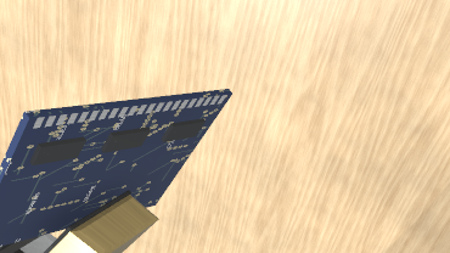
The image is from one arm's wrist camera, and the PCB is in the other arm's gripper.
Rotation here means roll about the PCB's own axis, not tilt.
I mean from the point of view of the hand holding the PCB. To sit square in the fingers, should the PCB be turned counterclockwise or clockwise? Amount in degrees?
clockwise, 18°

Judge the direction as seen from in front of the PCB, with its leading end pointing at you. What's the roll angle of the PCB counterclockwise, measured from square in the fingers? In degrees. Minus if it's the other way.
-18

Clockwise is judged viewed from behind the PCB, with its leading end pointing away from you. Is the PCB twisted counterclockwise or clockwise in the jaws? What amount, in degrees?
counterclockwise, 18°
